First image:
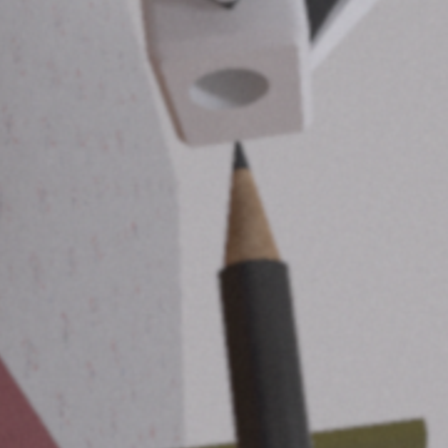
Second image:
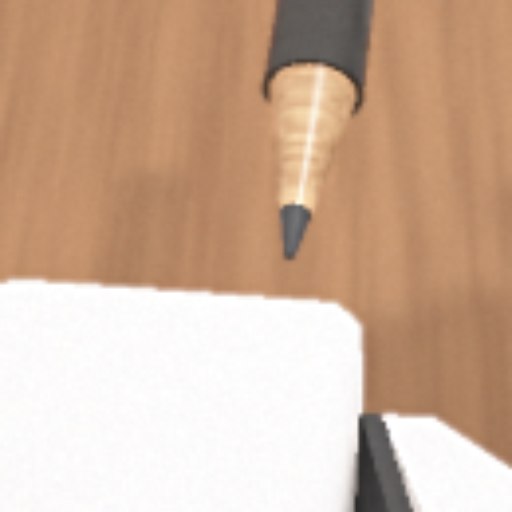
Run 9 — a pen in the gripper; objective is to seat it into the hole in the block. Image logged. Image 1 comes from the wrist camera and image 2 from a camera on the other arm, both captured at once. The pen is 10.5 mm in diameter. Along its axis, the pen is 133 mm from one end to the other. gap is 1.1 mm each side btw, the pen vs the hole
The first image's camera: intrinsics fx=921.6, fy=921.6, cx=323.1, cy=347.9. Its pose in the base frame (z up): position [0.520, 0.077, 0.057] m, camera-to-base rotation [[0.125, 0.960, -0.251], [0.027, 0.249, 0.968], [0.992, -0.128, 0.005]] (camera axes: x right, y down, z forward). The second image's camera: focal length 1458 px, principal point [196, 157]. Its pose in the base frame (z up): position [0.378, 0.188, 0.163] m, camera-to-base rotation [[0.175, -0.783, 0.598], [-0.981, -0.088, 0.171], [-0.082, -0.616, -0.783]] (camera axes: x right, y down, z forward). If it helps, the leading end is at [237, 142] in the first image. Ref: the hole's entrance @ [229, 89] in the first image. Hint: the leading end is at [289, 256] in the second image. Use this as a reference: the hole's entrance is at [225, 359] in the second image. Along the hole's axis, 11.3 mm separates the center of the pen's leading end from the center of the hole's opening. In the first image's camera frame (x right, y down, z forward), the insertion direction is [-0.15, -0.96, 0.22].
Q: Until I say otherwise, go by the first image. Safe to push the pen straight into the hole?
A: No. Shift the pen 4.6 mm further from the camera. Then push it straight in.
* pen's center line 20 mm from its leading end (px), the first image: [252, 268]
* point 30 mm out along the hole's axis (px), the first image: [255, 270]
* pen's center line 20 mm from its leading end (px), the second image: [312, 95]
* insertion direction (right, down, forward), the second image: [-0.14, 0.80, -0.58]
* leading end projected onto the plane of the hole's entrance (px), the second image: [276, 362]
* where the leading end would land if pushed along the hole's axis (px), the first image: [228, 74]
